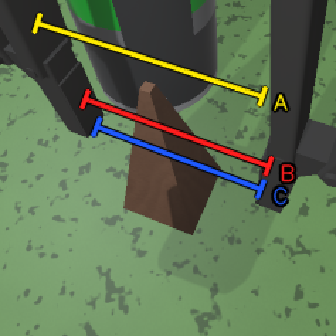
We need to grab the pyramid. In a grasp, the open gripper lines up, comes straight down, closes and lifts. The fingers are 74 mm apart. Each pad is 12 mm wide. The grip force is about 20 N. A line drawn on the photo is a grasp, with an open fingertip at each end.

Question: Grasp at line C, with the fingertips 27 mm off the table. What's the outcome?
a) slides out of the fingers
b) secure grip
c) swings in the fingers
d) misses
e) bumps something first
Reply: b
